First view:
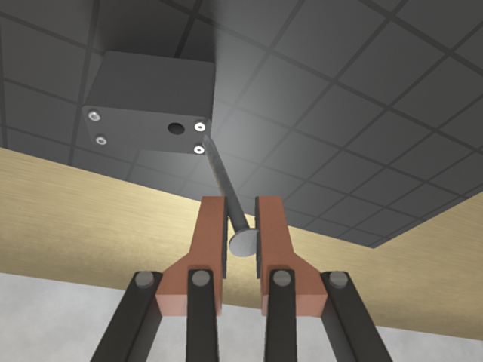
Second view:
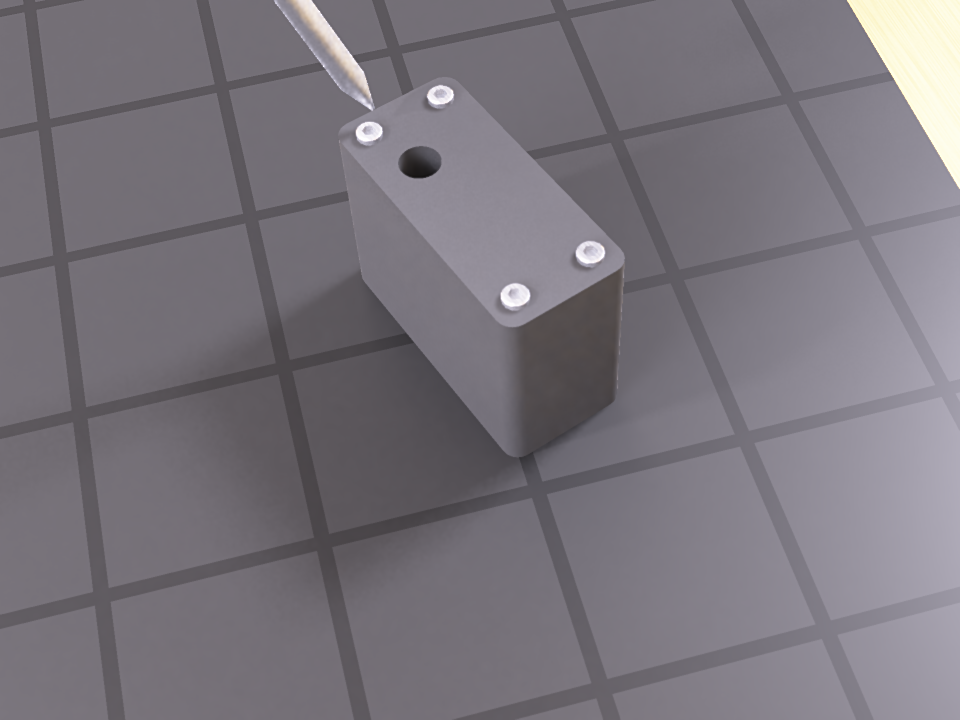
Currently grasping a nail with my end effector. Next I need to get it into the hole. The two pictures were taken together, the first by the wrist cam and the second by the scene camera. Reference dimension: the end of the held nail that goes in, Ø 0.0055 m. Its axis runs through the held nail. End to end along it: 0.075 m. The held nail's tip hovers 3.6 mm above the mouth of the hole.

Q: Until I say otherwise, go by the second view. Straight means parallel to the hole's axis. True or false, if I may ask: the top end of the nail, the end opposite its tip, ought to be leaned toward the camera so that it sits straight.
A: True

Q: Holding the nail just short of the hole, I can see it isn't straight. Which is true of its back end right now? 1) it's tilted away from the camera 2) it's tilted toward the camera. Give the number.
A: 1

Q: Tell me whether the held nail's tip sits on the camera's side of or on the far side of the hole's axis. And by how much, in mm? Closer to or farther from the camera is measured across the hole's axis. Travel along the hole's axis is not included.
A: 12 mm to the far side

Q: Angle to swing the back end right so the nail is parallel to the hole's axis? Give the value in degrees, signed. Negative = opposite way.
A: 22.8

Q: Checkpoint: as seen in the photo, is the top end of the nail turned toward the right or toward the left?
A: left
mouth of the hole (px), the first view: [176, 128]
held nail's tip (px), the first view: [204, 134]
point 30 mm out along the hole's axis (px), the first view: [168, 176]
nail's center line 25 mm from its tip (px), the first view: [215, 161]
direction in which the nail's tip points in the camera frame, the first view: [-0.26, -0.57, 0.78]
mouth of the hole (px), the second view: [419, 162]
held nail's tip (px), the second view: [372, 108]
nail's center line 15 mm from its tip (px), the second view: [334, 56]
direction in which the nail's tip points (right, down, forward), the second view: [0.43, 0.53, 0.73]
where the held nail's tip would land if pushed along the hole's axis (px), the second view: [374, 121]
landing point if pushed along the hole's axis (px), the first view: [205, 129]

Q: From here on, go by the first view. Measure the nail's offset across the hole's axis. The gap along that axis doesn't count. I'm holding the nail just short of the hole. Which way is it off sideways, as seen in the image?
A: Right.

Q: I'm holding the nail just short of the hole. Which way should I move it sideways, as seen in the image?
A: Left.

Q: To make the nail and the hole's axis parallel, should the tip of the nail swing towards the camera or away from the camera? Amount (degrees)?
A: 20.1 deg towards
